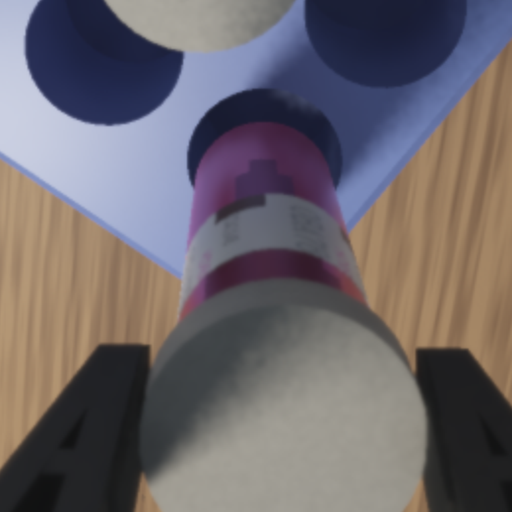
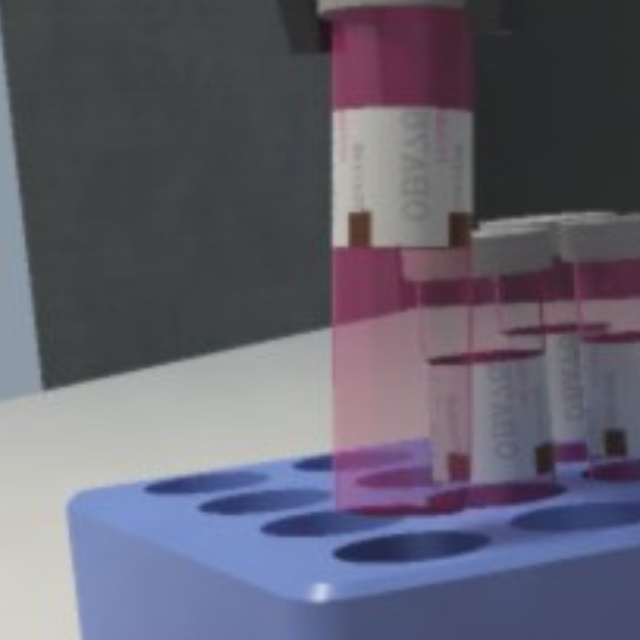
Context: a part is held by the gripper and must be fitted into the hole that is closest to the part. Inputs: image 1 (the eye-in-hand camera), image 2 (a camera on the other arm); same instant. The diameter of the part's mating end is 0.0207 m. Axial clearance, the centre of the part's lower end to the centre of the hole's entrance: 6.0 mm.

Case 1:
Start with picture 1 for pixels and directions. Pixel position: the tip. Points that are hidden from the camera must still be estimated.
(263, 186)
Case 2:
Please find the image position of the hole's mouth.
(264, 162)
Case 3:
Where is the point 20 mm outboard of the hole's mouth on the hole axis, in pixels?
(261, 213)
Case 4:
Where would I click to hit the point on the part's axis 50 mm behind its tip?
(273, 310)
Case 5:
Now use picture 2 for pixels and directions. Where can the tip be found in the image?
(402, 510)
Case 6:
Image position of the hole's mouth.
(411, 546)
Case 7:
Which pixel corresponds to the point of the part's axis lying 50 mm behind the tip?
(402, 177)
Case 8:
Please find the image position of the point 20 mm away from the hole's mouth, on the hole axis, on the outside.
(400, 417)
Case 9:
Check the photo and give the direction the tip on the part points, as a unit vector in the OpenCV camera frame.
[0.00, 1.00, 0.09]
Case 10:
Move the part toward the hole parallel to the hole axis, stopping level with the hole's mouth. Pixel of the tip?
(406, 549)
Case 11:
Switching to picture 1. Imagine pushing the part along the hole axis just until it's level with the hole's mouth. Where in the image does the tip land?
(263, 172)
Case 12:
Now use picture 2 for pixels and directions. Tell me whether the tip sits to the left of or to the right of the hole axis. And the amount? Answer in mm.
left, 0.9 mm
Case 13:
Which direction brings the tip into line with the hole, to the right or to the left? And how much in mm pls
right, 0.9 mm
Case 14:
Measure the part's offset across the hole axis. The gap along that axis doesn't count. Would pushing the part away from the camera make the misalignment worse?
No
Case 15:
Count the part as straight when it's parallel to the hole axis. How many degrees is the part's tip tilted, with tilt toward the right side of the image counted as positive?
-5.1°
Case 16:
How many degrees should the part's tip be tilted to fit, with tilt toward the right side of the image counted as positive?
5.1°
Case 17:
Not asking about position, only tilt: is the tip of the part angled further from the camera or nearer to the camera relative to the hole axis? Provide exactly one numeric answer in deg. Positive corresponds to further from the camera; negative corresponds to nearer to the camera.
-4.2
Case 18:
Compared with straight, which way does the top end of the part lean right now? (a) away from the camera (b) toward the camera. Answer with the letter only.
a
